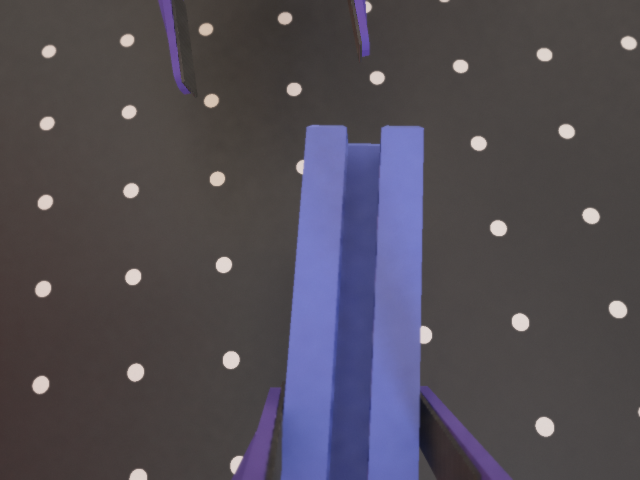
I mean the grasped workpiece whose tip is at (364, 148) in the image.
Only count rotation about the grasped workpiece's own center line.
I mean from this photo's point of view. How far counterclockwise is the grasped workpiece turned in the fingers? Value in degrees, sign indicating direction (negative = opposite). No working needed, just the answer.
+8.2

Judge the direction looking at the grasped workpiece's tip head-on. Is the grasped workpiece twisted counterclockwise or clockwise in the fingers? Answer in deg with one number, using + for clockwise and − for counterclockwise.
+8.2

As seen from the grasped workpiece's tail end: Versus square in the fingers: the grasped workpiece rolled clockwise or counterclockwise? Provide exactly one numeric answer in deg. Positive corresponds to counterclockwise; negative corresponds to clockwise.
+8.2

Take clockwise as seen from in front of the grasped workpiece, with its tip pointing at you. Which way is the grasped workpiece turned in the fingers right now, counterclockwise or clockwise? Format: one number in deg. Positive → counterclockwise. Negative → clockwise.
-8.2
